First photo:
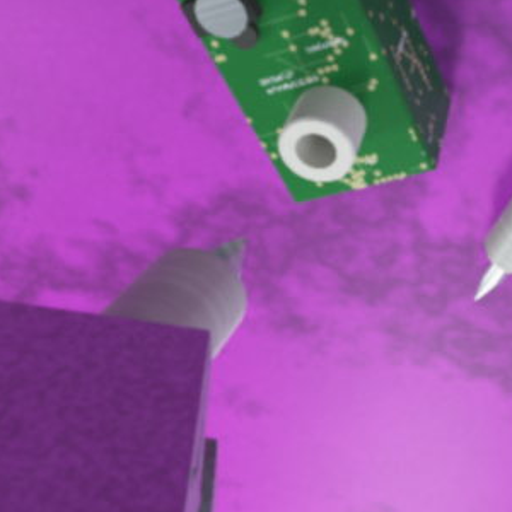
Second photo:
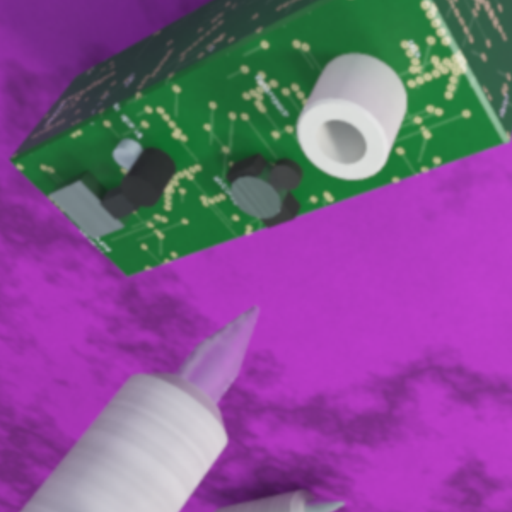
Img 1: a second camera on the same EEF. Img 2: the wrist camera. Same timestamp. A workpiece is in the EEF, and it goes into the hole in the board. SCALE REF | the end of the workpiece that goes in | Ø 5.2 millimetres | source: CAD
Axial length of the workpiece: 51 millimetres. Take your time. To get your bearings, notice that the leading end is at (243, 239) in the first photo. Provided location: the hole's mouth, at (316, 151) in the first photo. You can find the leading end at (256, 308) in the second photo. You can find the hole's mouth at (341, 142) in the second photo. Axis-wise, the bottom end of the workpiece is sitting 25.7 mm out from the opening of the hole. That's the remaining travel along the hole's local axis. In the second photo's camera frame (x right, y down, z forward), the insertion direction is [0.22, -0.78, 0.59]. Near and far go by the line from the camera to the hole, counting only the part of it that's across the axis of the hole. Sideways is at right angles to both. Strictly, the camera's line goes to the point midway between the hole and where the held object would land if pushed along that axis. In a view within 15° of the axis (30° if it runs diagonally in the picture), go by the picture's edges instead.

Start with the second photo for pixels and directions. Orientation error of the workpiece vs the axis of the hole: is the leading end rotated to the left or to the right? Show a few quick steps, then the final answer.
Leading end at (256, 308)
20 mm back along its center line: (148, 451)
If it were straight, that would be at (187, 456)
The difference has a component of 38.6 px to the left
At about 10.59 px/mm, that's 38.6 / 10.59 = 3.6 mm
Its back end leans asin(3.6 / 20) = 10° that way, so its leading end points to the right
Answer: right

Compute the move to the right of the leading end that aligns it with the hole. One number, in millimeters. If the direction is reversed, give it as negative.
0.8

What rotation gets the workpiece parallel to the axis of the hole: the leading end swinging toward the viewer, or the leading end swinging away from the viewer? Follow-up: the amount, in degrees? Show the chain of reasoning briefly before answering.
If it were straight, the workpiece would be seen about 52° from end-on
It's seen about 62° from end-on
Its back end leans 62 - 52 = 10° away from the viewer, so its leading end points toward the viewer
Answer: away, 10°

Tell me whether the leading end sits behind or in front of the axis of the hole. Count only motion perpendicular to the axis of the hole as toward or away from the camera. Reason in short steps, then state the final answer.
The second photo: leading end at (256, 308), hole at (341, 142)
The first photo: leading end at (243, 239), hole at (316, 151)
Let g be the gap along the axis, d the offset away from the second photo's camera, and s the offset to the right in the second photo
s ≈ -0.8 mm
In the second photo it looks 19.8 mm out along the axis: 0.65 g + 0.76 d = 19.8
In the first photo it looks -4.0 mm across the axis (right is positive): -0.98 d - 0.19 s = -4.0
Solving: g = 25.5 mm, d = 4.2 mm
Answer: behind

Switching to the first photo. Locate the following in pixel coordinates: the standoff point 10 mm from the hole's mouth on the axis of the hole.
(299, 189)

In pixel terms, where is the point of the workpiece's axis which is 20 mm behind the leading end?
(176, 316)

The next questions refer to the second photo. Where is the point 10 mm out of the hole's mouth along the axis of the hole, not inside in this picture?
(317, 194)

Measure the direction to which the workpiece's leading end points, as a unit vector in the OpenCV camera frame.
[0.44, -0.76, 0.48]

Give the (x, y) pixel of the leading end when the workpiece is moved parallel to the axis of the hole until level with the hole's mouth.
(324, 162)

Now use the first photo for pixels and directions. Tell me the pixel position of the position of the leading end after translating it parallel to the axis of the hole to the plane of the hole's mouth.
(294, 133)

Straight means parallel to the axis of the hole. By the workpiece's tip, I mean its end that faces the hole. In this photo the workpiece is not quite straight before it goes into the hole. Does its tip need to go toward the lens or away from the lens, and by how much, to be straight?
Toward the lens, 12°

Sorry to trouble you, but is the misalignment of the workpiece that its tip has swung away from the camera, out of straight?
Yes
